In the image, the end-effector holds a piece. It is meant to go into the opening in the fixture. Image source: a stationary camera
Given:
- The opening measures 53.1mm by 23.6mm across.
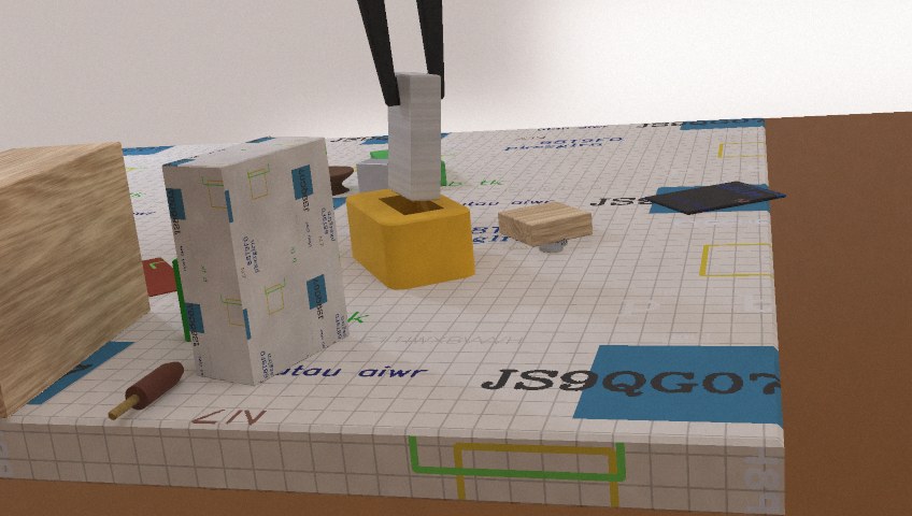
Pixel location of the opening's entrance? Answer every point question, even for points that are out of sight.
x=410, y=203
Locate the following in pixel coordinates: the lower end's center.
x=413, y=194
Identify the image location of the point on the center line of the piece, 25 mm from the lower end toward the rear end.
x=413, y=151
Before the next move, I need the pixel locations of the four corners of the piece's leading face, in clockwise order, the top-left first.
x=390, y=190, x=415, y=188, x=438, y=200, x=412, y=201
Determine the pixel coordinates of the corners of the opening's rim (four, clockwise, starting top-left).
x=377, y=198, x=415, y=192, x=444, y=208, x=404, y=215
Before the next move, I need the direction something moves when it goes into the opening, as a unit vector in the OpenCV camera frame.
[0.09, 0.96, 0.27]
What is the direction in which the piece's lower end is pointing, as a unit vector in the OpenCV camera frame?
[-0.01, 0.98, 0.21]
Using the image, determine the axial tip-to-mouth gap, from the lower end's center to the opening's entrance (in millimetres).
5.2
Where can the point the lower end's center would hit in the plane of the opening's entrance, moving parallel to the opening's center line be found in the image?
x=414, y=203
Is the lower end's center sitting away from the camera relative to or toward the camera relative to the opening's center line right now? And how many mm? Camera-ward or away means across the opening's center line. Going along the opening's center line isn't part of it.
Hard to tell from this view: somewhere between 8.0 mm toward and 4.0 mm away. A closer look or another angle would help.
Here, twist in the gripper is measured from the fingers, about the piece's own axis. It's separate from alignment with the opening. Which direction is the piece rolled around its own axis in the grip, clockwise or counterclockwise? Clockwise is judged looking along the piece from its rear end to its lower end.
Counterclockwise
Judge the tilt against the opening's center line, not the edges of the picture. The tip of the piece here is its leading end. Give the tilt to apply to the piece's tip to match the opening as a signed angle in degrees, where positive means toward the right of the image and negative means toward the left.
+6°
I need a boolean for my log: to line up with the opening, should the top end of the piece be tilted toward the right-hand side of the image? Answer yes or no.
no
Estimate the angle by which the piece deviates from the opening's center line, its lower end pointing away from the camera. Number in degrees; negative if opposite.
-3
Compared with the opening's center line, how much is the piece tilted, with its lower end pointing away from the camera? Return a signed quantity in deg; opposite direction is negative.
-3
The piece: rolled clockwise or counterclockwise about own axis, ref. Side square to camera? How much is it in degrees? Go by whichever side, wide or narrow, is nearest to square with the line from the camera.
17° counterclockwise
